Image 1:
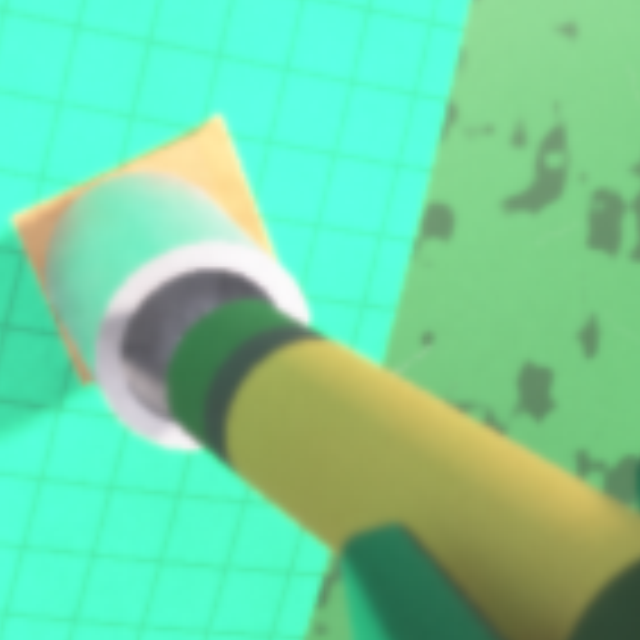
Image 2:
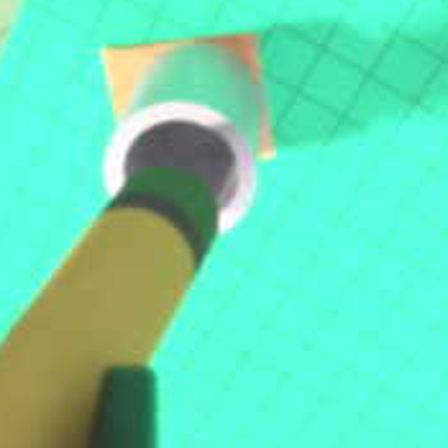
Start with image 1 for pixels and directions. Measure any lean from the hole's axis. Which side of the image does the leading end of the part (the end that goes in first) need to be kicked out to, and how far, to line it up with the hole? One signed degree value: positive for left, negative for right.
-9°
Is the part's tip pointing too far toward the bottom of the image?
Yes
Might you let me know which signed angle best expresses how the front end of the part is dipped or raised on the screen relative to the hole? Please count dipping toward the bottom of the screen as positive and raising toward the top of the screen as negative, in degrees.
+2°
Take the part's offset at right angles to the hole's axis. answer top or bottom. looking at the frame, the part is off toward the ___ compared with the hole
top
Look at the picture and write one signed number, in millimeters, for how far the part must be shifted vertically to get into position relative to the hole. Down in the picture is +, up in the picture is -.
+1 mm
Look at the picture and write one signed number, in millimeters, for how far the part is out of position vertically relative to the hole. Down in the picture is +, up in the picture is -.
-1 mm
